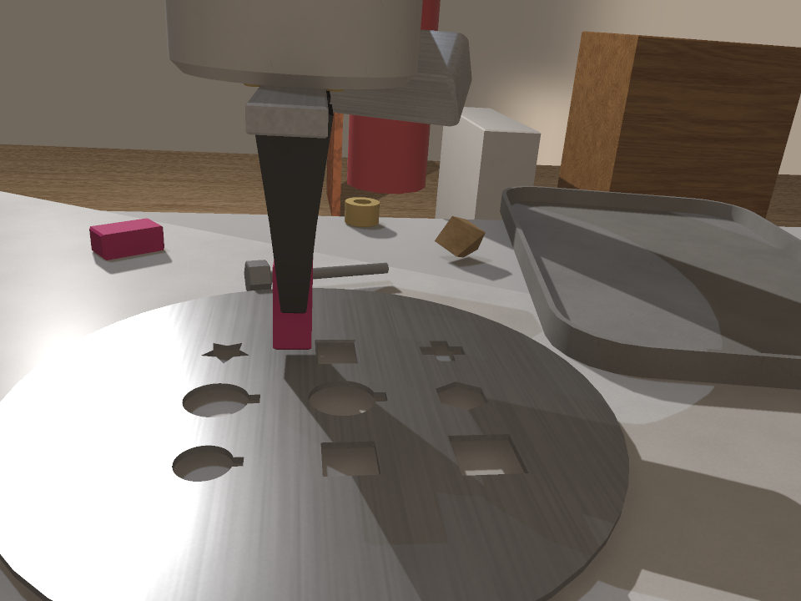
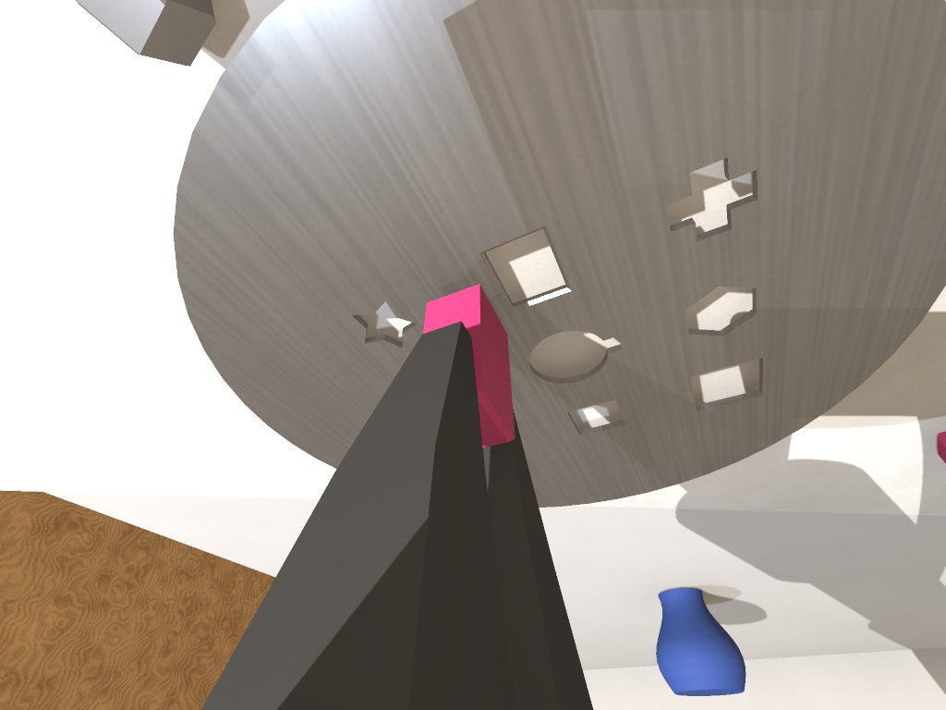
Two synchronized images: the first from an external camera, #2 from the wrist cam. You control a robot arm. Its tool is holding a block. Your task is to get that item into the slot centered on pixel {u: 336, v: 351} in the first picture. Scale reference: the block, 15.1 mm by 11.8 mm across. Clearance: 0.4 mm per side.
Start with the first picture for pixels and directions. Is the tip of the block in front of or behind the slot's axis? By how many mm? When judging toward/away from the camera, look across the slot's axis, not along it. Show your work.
The first picture: tip at (293, 340), slot at (336, 351)
The second picture: tip at (468, 316), slot at (527, 272)
Let g be the gap along the axis, d the offset away from the first picture's camera, and s the offset to the right in the first picture
s ≈ -14.3 mm
In the first picture it looks 3.1 mm out along the axis: 0.89 g + 0.46 d + 0.02 s = 3.1
In the second picture it looks 7.0 mm out along the axis: 0.6 g - 0.78 d - 0.17 s = 7.0
Solving: g = 4.9 mm, d = -2.1 mm
So: In front, 2.1 mm
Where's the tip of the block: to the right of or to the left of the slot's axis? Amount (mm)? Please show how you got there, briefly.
Tip at (293, 340), slot at (336, 351)
Gap along the axis ≈ 4.9 mm
Pushed straight in, it lands at (293, 353)
Its miss has a component of 43.9 px to the left
Scale that way ≈ 3.08 px/mm
Offset = 43.9 / 3.08 = 14.3 mm
So: Left, 14.3 mm
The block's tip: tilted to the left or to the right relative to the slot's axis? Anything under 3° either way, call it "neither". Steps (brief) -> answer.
Tip at (293, 340)
10 mm back along its center line: (293, 311)
If it were straight, that would be at (293, 311)
The difference has a component of 0.0 px to the right
At about 3.2 px/mm, that's 0.0 / 3.2 = 0.0 mm
Its rear end leans asin(0.0 / 10) = 0° that way
So: neither
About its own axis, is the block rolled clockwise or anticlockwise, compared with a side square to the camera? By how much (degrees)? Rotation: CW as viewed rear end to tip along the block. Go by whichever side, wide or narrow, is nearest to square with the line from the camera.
Clockwise, 2°
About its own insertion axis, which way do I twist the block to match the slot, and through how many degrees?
Counterclockwise, through 2 degrees.
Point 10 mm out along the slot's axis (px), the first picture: (337, 323)
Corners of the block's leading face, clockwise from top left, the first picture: (278, 331), (308, 331), (308, 349), (276, 349)
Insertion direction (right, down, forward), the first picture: [-0.07, 0.92, 0.38]
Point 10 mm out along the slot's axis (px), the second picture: (531, 304)
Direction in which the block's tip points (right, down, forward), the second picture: [0.00, -0.73, 0.68]
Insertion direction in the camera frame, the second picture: [0.00, -0.73, 0.68]
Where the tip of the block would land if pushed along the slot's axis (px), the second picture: (468, 301)
